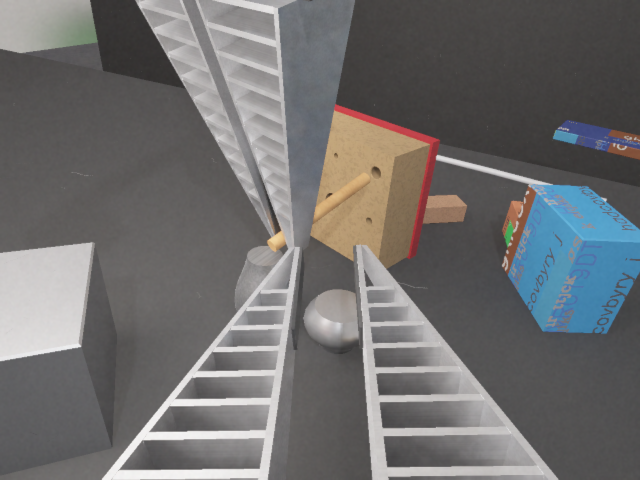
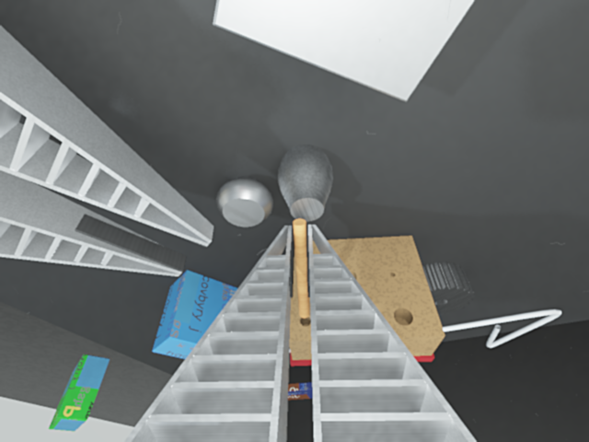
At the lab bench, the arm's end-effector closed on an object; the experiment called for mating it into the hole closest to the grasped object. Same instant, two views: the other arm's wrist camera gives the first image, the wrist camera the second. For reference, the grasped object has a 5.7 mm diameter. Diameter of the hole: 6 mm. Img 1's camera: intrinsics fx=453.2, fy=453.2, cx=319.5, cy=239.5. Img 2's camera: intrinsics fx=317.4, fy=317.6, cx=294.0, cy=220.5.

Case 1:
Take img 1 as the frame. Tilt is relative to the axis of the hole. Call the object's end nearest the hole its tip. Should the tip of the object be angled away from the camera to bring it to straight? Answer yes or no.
yes
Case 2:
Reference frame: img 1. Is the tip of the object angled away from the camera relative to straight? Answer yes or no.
no
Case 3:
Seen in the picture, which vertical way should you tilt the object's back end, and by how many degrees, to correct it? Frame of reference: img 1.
Up, 12°
